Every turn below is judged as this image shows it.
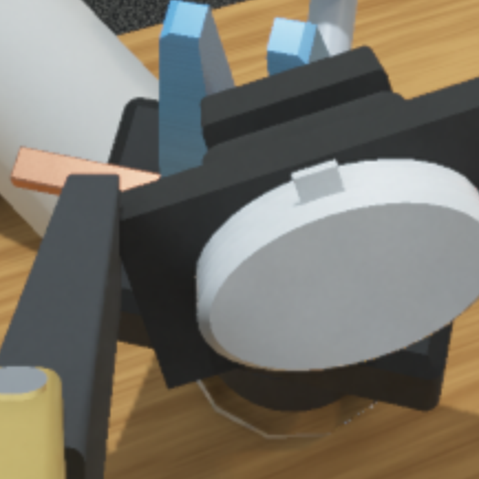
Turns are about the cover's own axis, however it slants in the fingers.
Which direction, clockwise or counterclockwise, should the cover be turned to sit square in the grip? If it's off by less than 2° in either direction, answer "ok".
clockwise
